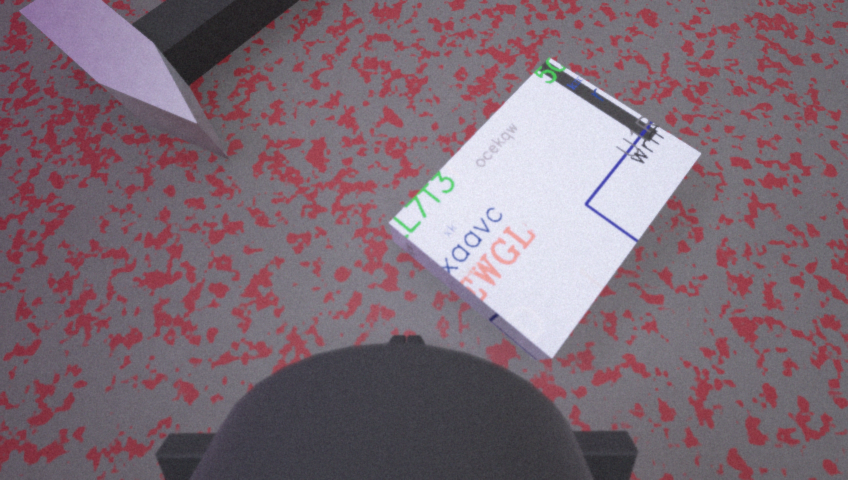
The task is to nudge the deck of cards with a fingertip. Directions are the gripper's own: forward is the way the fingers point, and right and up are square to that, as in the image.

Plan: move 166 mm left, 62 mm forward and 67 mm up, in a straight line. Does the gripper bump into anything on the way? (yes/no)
no
